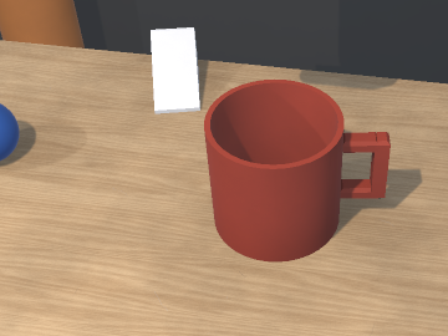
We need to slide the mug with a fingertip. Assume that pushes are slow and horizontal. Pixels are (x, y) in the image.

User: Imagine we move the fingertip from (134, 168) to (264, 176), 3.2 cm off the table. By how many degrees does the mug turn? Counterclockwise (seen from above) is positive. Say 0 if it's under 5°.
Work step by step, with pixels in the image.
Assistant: In the image, it goes mostly right.
The center of mass is at (285, 178).
The push's line passes through the center of mass.
Pushing right, through the center of mass, slides it with almost no turn.
Answer: 0
